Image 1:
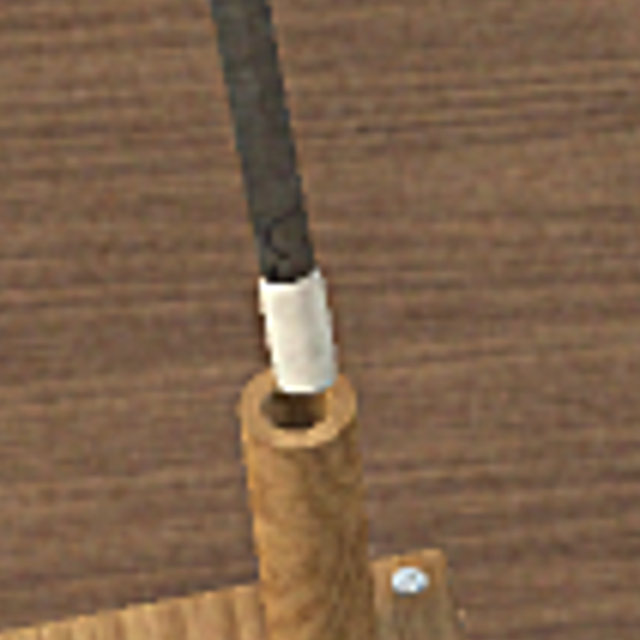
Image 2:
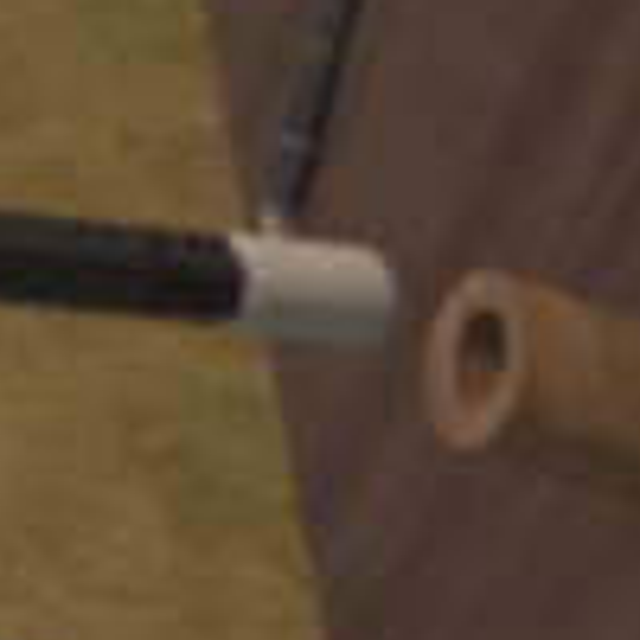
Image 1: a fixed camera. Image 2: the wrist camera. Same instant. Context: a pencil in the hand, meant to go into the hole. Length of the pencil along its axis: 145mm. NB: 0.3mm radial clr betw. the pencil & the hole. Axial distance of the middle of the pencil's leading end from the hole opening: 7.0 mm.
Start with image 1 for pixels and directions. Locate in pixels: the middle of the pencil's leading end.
(309, 386)

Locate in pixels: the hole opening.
(297, 404)

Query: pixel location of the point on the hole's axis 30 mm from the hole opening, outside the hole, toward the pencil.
(275, 216)

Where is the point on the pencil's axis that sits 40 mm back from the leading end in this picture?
(249, 59)

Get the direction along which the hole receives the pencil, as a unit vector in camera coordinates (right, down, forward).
[0.11, 0.60, 0.79]

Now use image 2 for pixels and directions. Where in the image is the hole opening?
(474, 357)

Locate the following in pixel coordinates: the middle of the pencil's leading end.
(370, 296)

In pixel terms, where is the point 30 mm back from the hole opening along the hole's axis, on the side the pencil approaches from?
(107, 223)

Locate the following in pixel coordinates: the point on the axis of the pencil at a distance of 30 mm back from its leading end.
(47, 262)

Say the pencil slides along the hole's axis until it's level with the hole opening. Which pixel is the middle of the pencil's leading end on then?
(453, 327)

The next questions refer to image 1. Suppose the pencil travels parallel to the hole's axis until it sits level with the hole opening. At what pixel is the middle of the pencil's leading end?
(313, 427)

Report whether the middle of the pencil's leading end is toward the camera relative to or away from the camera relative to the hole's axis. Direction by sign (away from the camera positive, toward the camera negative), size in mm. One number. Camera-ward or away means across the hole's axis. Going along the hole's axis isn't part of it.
-4.0

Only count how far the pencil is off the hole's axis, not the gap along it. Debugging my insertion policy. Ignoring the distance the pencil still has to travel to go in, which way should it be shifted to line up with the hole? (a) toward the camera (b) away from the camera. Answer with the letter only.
b

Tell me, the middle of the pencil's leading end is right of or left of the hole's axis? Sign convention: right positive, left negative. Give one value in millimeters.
1.6

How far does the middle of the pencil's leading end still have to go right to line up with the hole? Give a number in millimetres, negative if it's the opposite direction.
-1.6

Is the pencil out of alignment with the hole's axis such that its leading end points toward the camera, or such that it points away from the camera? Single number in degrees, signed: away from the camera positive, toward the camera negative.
-20

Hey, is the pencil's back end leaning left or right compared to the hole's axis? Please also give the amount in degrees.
left, 4 deg

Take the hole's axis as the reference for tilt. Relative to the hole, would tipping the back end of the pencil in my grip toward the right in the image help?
Yes

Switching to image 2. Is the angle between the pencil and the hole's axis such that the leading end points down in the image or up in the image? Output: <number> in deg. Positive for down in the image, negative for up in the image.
-11

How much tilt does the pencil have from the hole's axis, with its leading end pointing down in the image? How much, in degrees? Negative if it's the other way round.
-11
